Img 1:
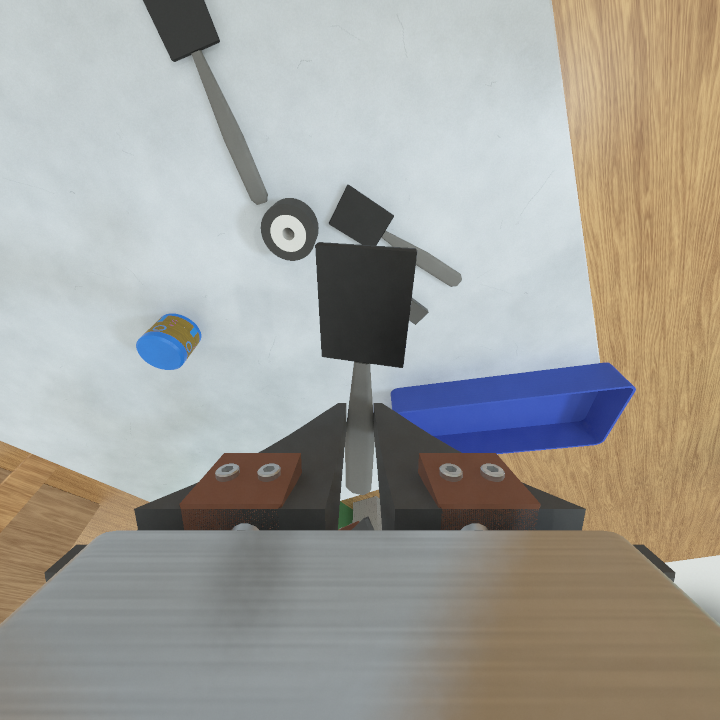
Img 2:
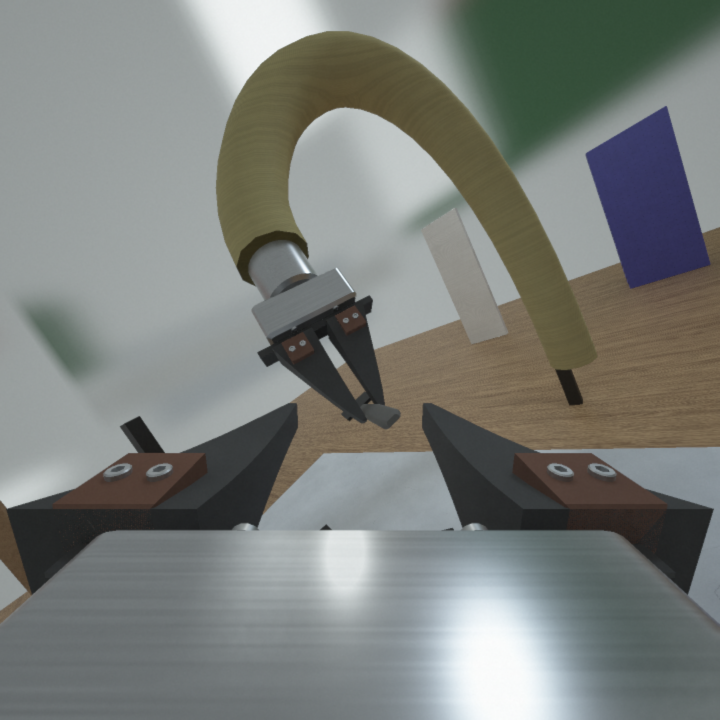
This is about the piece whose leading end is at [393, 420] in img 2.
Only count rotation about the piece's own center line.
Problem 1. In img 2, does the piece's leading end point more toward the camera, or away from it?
toward
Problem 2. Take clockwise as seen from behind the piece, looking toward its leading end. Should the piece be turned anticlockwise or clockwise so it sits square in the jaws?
anticlockwise
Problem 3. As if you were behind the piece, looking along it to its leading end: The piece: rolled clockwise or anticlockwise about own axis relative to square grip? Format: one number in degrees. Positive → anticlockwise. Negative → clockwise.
-13
